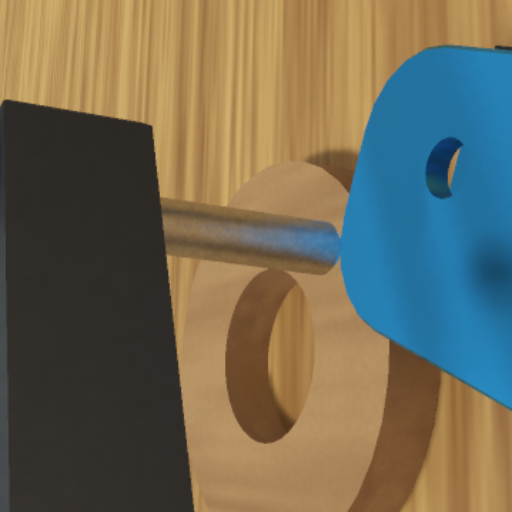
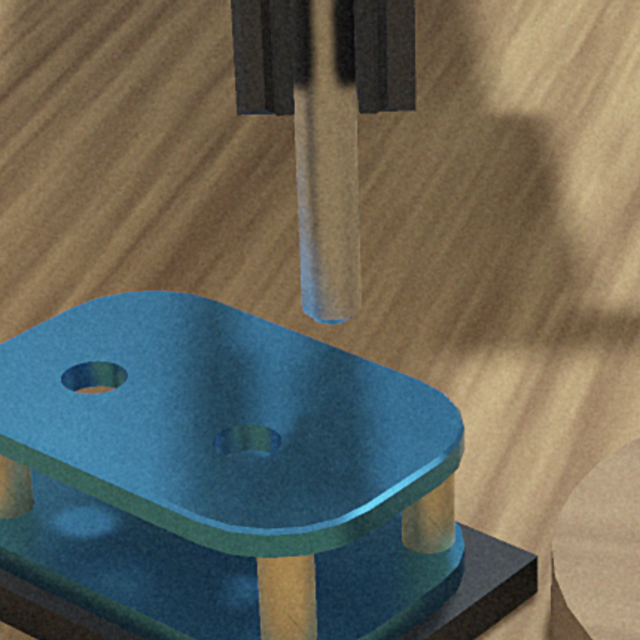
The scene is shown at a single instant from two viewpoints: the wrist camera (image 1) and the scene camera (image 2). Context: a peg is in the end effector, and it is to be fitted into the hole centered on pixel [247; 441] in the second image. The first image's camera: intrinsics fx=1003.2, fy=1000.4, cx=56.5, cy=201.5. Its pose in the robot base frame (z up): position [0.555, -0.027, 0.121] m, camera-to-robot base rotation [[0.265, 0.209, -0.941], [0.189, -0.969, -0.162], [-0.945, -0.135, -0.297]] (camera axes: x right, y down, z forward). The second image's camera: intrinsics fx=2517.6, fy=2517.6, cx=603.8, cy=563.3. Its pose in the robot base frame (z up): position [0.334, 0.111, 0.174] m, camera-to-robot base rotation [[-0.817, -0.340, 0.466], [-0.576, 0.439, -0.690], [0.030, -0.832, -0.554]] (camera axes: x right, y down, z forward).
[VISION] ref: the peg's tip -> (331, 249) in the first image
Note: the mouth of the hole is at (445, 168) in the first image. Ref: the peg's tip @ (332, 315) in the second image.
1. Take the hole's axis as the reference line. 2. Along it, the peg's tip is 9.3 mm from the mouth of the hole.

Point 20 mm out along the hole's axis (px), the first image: (268, 137)
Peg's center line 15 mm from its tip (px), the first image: (195, 230)
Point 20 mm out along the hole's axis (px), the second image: (236, 242)
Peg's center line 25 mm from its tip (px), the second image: (323, 55)
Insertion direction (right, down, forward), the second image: [-0.03, 0.83, 0.55]
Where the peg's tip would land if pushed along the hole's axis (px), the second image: (335, 404)
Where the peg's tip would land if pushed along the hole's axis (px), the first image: (410, 260)
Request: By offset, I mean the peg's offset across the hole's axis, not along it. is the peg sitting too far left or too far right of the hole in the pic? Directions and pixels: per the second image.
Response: too far right
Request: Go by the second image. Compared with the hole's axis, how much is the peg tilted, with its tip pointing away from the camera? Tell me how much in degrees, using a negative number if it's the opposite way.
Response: 0
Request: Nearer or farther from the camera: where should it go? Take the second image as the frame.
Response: nearer
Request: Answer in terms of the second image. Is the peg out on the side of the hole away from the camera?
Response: Yes
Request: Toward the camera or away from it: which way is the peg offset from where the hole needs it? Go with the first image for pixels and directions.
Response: Away
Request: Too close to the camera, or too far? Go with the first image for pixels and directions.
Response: Too far.
